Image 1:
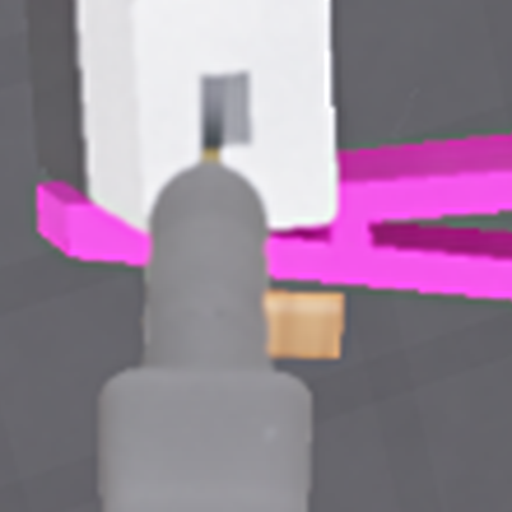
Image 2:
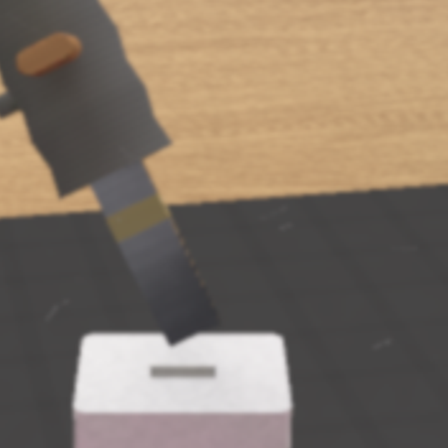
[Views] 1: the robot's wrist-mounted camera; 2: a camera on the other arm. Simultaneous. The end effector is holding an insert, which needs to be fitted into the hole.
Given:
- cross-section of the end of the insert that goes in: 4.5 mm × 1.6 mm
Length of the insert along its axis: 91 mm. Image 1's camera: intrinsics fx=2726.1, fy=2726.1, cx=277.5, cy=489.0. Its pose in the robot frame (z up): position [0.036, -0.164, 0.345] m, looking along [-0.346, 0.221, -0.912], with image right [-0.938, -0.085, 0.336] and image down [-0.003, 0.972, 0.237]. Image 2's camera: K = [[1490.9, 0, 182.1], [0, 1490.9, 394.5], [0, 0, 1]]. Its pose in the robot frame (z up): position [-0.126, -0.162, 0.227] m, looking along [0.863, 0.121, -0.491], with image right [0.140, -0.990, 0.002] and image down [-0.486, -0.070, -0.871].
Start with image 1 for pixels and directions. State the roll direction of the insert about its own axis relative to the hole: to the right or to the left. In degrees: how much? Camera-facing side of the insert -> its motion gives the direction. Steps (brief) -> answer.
Across its tip, its midline runs from (198,100) to (222,100)
Matched to the hole, that would run from (198,100) to (222,100)
So it's rolled about 0°
Final answer: 0°

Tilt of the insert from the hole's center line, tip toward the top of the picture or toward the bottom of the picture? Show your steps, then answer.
Tip at (210,100)
30 mm back along its center line: (206,389)
If it were straight, that would be at (363,159)
The difference has a component of 273.6 px toward the bottom of the picture
At about 17.63 px/mm, that's 273.6 / 17.63 = 15.5 mm
Its rear end leans asin(15.5 / 30) = 31° that way, so its tip points toward the top of the picture
Final answer: Up

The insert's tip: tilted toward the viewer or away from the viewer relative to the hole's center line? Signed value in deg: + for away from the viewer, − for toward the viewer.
5
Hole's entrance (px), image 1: (236,109)
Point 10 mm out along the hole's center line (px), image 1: (282,127)
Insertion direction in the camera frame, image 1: [-0.31, -0.24, 0.92]
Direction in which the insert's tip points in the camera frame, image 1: [-0.01, -0.66, 0.75]
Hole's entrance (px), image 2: (182,371)
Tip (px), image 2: (195,334)
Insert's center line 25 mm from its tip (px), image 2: (53,43)
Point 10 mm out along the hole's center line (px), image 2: (182,252)
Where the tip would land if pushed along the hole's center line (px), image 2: (195,358)
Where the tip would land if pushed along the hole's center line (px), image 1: (201,96)

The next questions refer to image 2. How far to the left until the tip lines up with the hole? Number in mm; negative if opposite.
1.0

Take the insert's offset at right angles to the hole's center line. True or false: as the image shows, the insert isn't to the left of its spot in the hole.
True

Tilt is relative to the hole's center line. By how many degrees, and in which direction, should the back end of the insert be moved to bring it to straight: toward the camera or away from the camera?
18°, toward the camera
